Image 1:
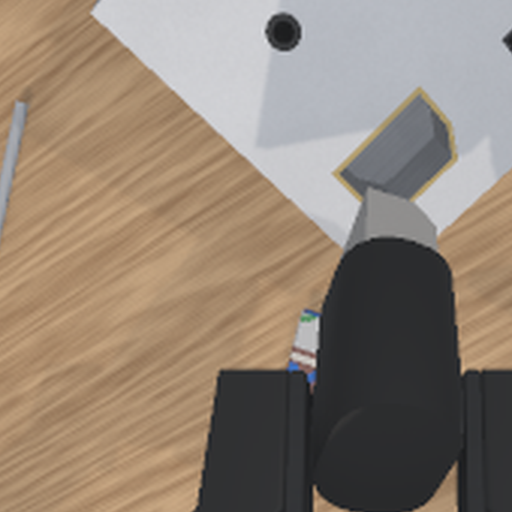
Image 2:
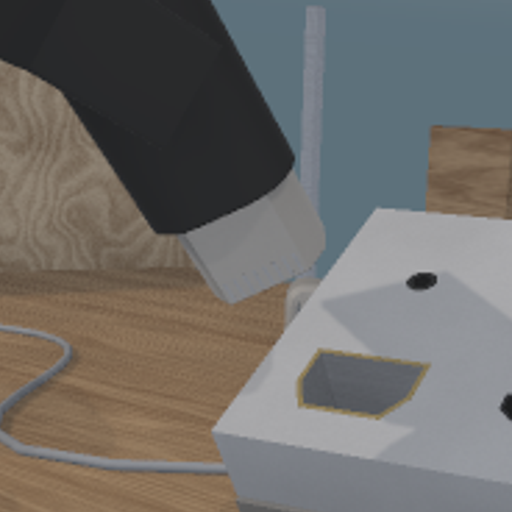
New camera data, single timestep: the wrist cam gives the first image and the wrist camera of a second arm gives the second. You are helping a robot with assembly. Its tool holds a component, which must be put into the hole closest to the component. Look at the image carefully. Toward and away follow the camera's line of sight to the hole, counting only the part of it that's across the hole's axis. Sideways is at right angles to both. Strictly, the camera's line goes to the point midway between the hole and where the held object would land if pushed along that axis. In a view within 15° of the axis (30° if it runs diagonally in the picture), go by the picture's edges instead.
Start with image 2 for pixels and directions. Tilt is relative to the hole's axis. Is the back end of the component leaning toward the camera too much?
No
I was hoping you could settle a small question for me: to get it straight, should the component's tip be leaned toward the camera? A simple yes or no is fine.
No
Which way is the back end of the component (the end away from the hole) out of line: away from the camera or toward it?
Away from the camera
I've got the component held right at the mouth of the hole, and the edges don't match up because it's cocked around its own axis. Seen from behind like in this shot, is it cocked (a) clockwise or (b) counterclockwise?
b
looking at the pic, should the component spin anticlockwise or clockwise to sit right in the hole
clockwise
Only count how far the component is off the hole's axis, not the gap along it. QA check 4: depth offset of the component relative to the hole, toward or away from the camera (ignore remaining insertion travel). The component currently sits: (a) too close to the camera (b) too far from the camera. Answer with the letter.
b
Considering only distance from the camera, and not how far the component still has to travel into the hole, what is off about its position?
It is too far from the camera
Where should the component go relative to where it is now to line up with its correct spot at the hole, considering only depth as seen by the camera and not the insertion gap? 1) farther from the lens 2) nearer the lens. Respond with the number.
2
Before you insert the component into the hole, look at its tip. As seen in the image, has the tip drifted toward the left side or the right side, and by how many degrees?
The right side, 13 degrees
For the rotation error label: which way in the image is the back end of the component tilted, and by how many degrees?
Left, 13°
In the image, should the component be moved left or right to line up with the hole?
Right
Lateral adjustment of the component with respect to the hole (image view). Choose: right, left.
Right
